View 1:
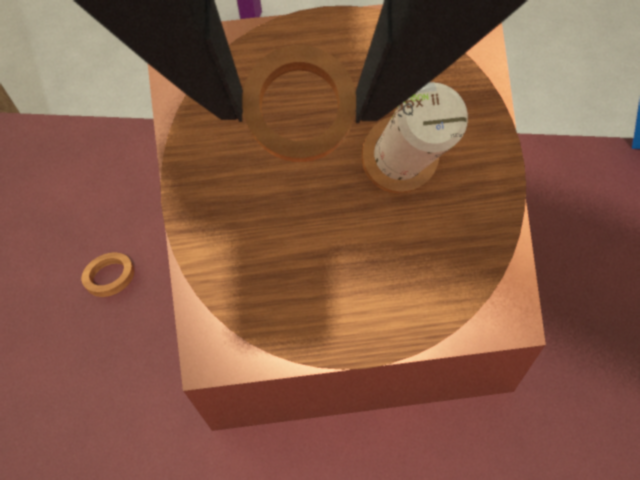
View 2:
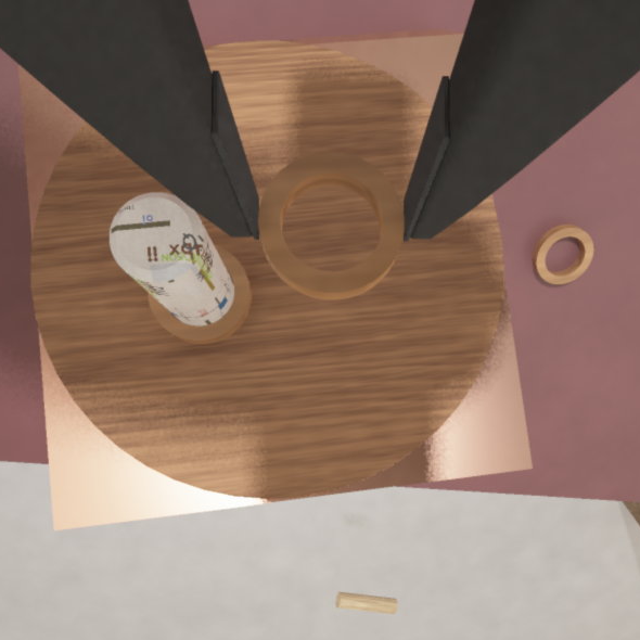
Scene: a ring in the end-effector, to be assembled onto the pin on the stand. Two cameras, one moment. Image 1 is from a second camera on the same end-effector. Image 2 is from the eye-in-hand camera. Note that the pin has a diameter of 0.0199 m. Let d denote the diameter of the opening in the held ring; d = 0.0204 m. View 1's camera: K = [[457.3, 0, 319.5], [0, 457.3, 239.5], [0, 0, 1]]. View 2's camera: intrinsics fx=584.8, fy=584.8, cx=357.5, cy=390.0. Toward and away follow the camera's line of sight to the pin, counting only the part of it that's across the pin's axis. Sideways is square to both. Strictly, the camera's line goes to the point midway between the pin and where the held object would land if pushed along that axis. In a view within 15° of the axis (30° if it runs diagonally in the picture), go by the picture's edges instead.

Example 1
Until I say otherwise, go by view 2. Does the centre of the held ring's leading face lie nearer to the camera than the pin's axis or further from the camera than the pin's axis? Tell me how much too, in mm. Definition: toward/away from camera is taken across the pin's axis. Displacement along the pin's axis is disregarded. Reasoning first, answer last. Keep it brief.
View 2: leading end at [331, 232], pin at [154, 233]
View 1: leading end at [299, 108], pin at [434, 115]
Let g be the gap along the axis, d the offset away from view 2's camera, and s the offset to the right in view 2
s ≈ 34.8 mm
In view 2 it looks -19.3 mm out along the axis: 0.42 g + 0.86 d - 0.28 s = -19.3
In view 1 it looks -20.8 mm out along the axis: 0.39 g - 0.44 d - 0.81 s = -20.8
Solving: g = 4.1 mm, d = -13.1 mm
So: 13.1 mm nearer
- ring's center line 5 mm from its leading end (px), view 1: [299, 102]
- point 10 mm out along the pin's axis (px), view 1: [445, 103]
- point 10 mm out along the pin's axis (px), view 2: [139, 215]
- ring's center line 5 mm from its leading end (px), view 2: [331, 222]
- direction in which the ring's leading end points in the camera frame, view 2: [-0.07, 0.10, 0.99]
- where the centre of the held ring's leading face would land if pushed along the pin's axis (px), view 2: [330, 238]
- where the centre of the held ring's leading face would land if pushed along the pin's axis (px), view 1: [300, 113]
